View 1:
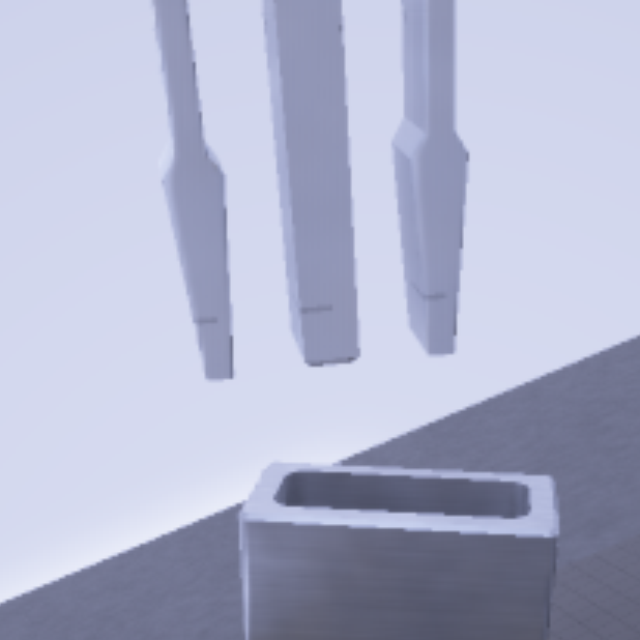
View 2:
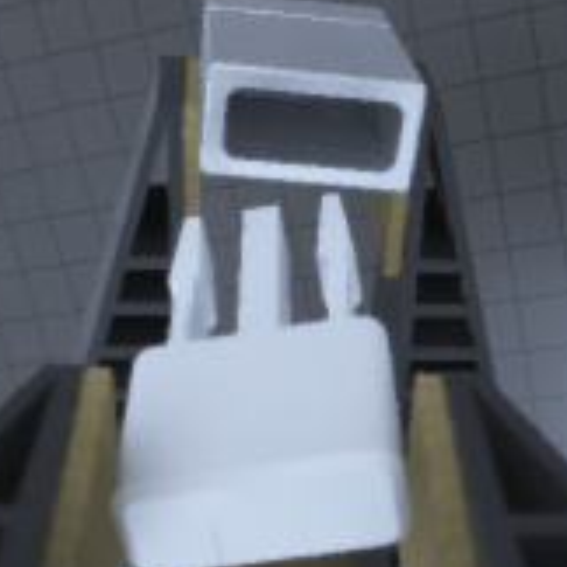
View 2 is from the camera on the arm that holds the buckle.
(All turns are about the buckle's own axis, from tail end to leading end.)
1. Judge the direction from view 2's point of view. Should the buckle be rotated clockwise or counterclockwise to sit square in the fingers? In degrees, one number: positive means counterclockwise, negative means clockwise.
-11
